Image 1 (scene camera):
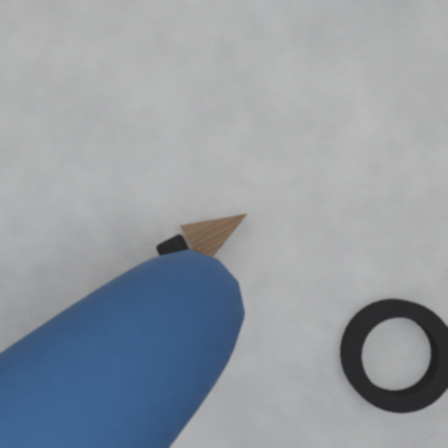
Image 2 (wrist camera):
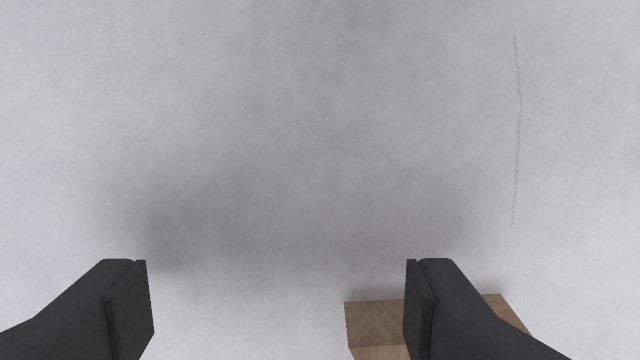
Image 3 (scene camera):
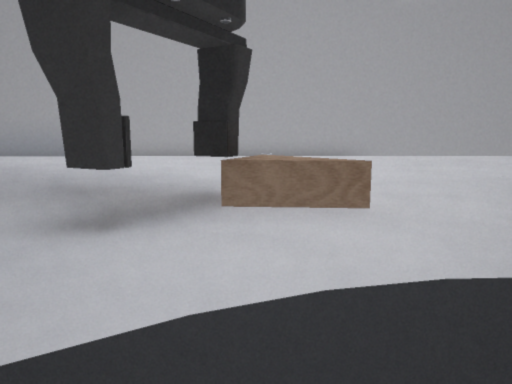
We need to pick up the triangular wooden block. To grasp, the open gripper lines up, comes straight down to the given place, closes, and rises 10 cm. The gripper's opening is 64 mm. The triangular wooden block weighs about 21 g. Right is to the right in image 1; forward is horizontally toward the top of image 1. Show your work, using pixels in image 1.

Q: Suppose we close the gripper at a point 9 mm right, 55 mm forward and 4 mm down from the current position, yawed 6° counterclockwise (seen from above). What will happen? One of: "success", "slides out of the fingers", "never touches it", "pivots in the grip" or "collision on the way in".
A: Open fingertips: (190, 209) and (225, 262)
Their height above the table: 18 mm
Way in: clear.
The fingers overlap it by 4 mm from their tips.
Width at the pads: 42 mm
Once gripped, the pads press on it about 20° from head-on.
Weight: about 21 g
Center of mass: (210, 235), 3 mm horizontally from the middle of where it's gripped
The pads can hold that.
Answer: success
